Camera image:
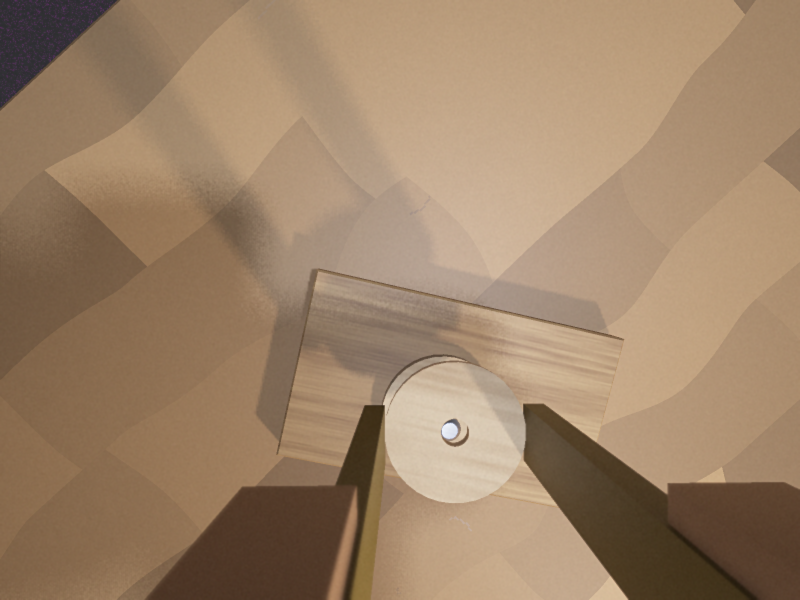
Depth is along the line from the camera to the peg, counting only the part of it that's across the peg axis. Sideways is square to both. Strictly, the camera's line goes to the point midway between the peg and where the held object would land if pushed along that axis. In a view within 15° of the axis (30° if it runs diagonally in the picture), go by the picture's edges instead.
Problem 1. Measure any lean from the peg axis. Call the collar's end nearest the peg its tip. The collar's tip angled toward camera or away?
away

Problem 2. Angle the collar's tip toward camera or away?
toward

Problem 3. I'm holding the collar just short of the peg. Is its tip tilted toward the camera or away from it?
Away from the camera.

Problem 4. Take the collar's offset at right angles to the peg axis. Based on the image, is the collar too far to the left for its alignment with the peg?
No

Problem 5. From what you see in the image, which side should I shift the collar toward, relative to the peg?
The left

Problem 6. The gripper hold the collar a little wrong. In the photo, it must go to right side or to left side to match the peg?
Left side

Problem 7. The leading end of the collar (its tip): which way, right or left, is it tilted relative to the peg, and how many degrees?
Right, 2°

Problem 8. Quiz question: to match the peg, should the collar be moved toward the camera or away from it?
Away from it

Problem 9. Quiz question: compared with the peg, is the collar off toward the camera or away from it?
Toward it

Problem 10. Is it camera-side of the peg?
Yes.
